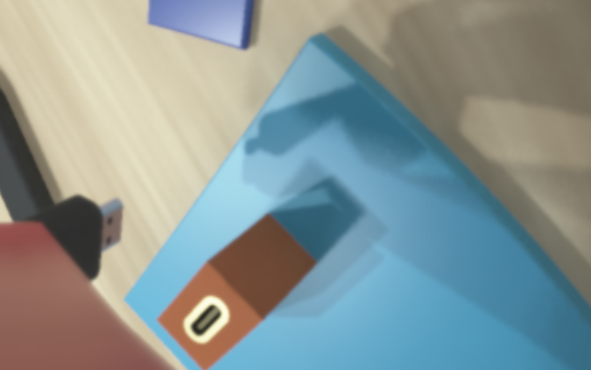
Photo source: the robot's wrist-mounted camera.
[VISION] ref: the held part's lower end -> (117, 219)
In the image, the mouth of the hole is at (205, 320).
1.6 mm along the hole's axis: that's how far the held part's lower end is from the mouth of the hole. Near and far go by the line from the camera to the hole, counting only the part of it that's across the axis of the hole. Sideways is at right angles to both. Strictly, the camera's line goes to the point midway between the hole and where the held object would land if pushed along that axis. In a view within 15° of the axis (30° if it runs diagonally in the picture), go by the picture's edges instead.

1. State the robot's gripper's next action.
Twist the held part 25.8° clockwise, as seen from its tail end. Shift the held part 21 mm down in the image and 2 mm closer to the camera. Then slide it straight in.
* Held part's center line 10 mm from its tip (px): (73, 244)
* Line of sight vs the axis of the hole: 47.7°
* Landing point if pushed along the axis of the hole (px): (123, 216)
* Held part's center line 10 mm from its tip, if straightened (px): (72, 245)
